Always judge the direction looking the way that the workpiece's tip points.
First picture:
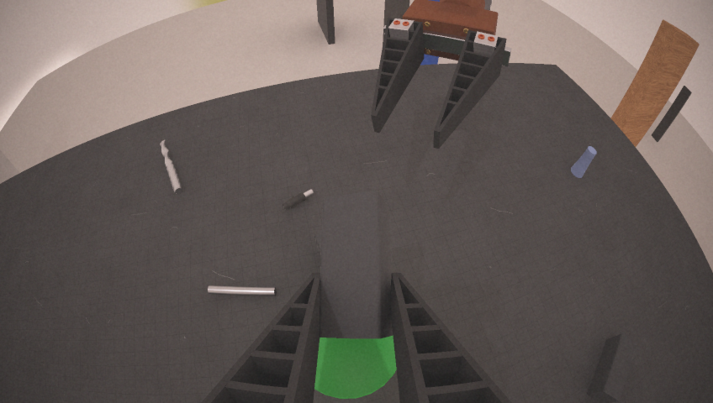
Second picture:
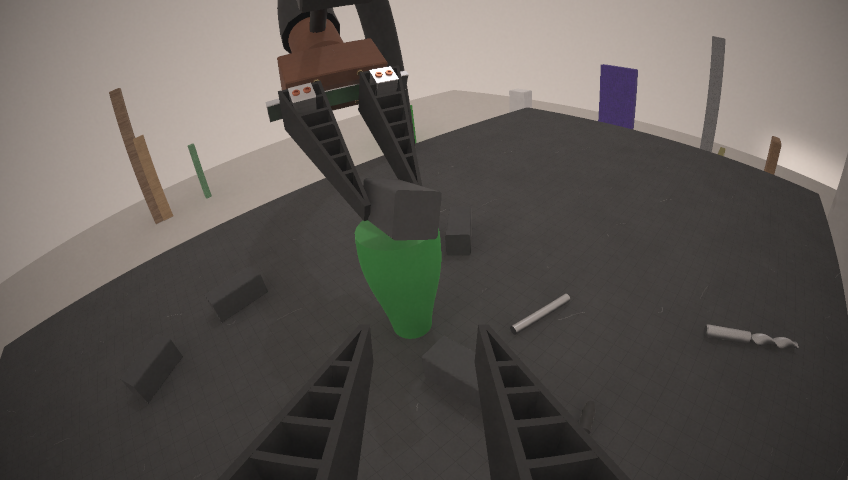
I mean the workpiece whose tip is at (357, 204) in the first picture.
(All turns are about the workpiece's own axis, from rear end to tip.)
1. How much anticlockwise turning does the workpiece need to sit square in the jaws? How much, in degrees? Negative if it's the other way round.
-18
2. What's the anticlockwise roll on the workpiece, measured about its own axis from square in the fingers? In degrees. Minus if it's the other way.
18
